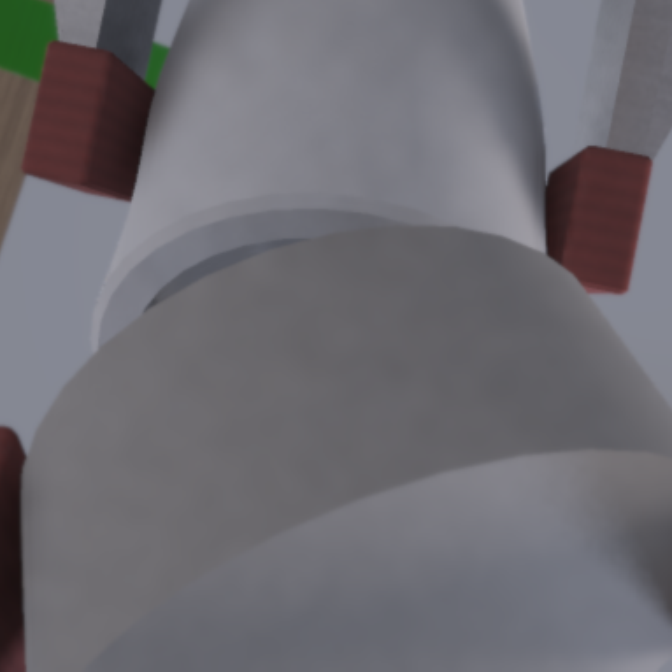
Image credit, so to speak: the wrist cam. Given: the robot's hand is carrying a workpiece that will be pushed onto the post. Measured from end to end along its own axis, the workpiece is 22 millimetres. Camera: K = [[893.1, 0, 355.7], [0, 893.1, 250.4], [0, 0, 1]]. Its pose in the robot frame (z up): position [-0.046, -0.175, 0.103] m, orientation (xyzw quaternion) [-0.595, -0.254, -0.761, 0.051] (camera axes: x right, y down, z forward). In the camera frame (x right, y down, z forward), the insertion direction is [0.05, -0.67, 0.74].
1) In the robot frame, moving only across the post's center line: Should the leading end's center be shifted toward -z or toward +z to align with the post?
-z
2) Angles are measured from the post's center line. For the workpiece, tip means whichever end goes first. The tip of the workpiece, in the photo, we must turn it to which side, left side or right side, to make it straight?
right
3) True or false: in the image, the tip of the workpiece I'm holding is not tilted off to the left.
False
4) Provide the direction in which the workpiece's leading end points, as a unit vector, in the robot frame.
[0.48, 0.80, -0.37]
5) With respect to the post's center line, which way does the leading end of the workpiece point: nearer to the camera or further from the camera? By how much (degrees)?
Further, 2°
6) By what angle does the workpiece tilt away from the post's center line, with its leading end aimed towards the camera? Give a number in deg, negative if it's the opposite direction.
-2
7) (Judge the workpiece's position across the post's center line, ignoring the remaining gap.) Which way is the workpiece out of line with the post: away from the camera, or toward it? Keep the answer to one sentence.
It is out of line toward the camera.
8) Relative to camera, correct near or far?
Far
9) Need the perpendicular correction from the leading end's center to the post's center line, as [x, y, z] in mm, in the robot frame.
[2.8, -1.2, -1.0]
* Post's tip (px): (324, 382)
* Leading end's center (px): (336, 457)
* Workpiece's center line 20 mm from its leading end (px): (407, 657)
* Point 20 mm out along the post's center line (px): (307, 555)
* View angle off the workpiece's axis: 56°
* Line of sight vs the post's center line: 51°
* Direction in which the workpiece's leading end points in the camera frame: [-0.30, -0.63, 0.72]
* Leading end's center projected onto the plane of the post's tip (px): (343, 367)
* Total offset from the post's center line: 3.3 mm
